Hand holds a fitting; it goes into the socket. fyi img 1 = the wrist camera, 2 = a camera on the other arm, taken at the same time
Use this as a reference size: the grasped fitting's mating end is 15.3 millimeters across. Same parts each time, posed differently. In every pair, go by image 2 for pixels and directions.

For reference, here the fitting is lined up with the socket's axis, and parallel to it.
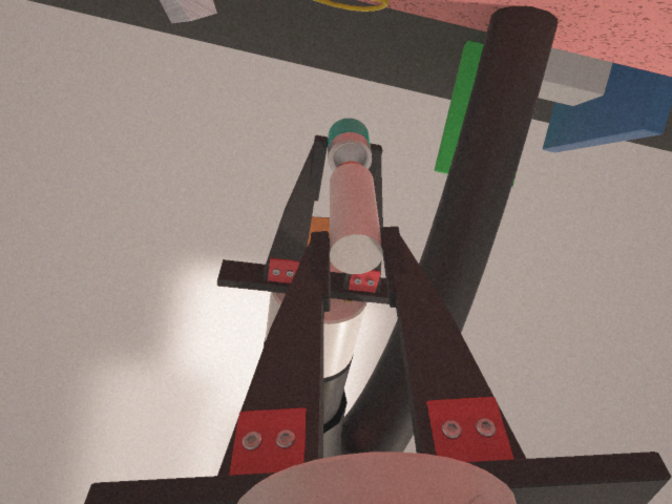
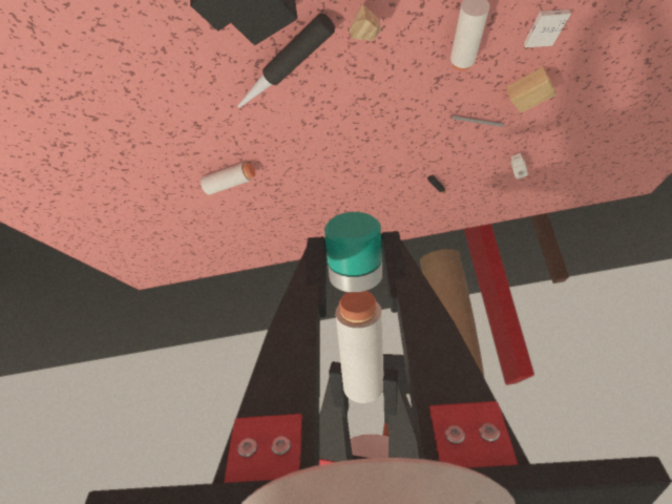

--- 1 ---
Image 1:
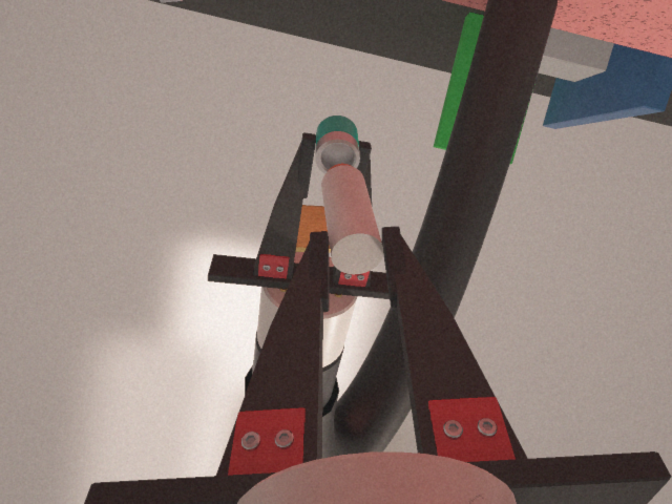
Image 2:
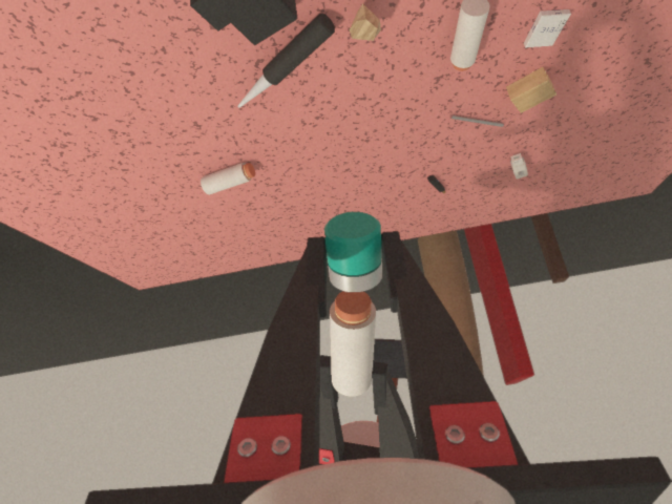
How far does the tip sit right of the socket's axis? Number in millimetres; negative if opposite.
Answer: -2
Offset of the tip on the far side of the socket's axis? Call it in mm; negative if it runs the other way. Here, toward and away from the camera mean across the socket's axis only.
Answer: -1
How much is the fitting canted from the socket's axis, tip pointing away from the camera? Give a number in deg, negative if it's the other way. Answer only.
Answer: -5
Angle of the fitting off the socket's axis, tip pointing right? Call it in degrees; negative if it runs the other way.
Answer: 4
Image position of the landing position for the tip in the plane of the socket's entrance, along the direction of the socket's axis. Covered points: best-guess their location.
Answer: (351, 277)

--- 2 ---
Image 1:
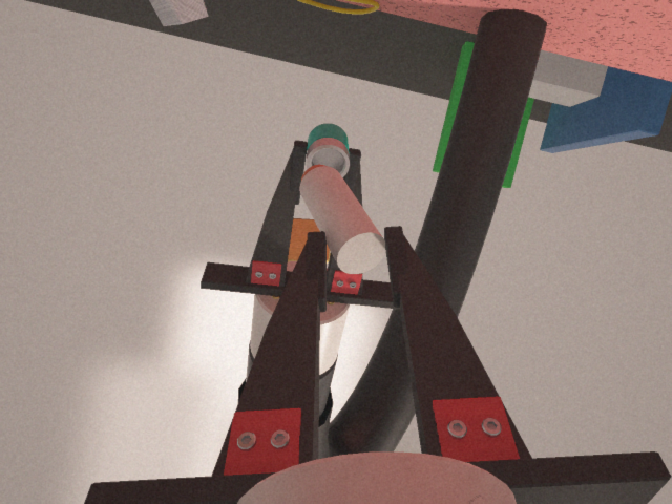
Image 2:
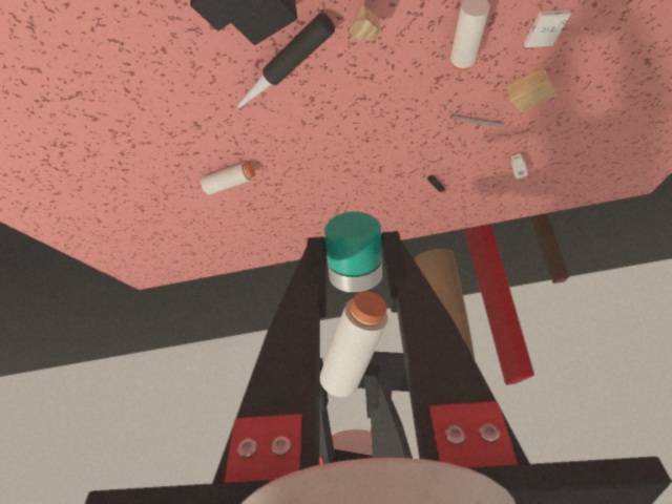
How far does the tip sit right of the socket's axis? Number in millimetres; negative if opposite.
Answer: 5
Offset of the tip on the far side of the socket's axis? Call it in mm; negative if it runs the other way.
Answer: 3
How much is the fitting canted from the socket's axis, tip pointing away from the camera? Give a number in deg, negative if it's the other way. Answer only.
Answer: -3
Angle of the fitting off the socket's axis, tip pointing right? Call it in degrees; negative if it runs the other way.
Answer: 18
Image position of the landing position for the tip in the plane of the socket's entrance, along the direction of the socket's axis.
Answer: (368, 270)
